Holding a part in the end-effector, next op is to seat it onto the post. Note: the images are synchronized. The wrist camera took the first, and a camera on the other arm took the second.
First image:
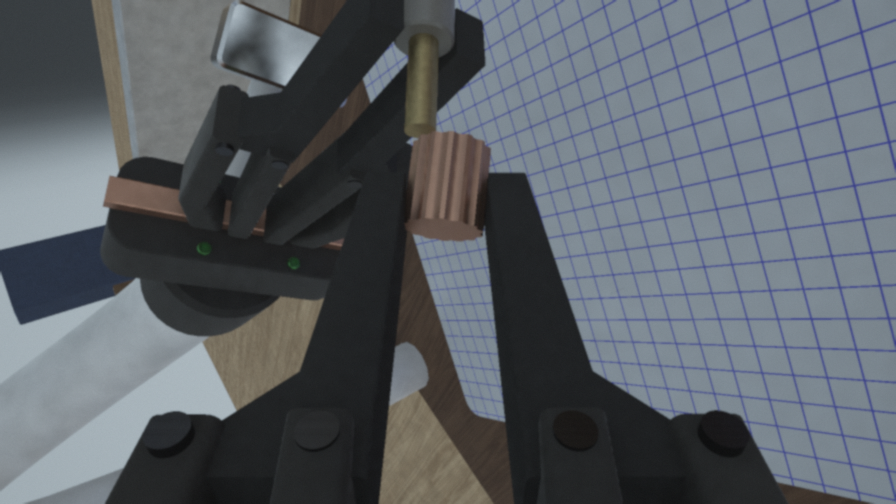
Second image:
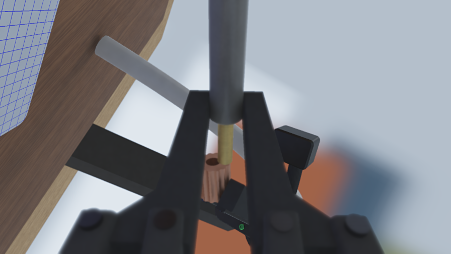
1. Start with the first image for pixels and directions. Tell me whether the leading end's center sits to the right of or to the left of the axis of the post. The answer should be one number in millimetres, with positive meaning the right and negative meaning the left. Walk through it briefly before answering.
Leading end at (452, 148), post at (420, 131)
Gap along the axis ≈ 3.8 mm
Pushed straight on, it lands at (452, 131)
Its miss has a component of 32.1 px to the right
Scale that way ≈ 4.9 px/mm
Offset = 32.1 / 4.9 = 6.6 mm
Answer: 6.6

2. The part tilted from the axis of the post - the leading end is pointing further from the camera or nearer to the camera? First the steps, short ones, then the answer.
If it were straight, the part would be seen about 63° from end-on
It's seen about 66° from end-on
Its rear end leans 66 - 63 = 3° further from the camera, so its leading end points nearer to the camera
Answer: nearer
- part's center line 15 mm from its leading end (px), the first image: (444, 219)
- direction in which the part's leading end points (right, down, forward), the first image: [0.11, -0.96, 0.25]
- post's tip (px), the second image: (224, 160)
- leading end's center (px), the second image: (213, 161)
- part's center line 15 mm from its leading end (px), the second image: (214, 188)
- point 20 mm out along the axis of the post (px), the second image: (224, 193)
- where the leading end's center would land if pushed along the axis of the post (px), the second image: (213, 154)

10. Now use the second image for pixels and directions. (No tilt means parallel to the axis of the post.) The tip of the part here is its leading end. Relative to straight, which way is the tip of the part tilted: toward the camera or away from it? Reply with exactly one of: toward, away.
away

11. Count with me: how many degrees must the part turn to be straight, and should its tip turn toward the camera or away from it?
5 degrees, toward the camera.

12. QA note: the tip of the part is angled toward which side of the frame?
Left

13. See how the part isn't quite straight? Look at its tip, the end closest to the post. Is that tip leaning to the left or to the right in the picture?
Left
